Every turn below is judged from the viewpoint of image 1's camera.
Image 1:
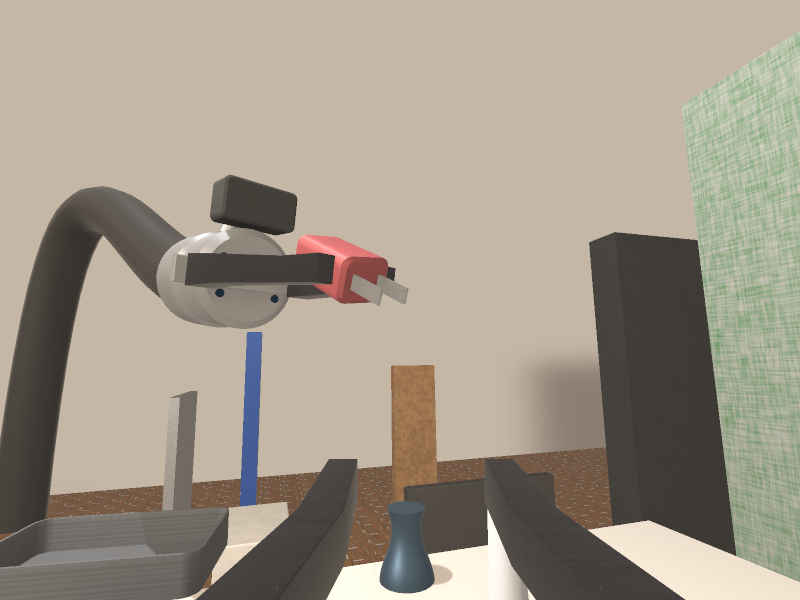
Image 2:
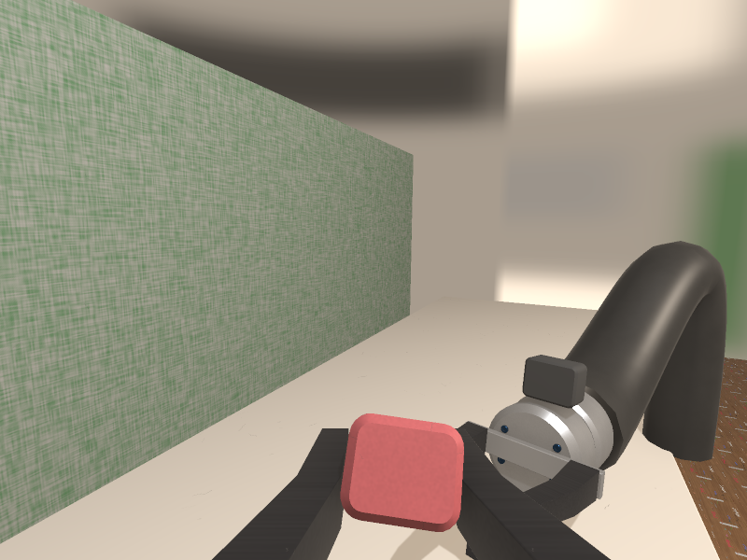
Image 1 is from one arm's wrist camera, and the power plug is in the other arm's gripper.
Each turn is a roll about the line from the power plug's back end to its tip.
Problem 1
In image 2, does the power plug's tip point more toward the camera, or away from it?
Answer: Away

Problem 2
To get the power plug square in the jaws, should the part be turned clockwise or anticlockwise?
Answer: Clockwise

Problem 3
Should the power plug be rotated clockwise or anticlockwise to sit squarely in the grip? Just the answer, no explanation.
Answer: Clockwise
